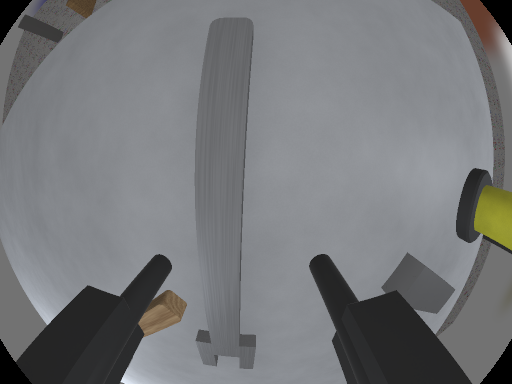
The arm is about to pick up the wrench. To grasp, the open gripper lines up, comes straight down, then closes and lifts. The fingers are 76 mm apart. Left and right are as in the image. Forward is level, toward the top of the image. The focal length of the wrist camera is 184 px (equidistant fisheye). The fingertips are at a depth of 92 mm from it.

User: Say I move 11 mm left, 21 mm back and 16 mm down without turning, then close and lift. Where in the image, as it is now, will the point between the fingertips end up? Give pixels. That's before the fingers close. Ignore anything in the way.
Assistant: (224, 277)

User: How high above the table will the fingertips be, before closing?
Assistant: 6 mm

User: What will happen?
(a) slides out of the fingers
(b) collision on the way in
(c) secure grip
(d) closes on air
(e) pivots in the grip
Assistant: c
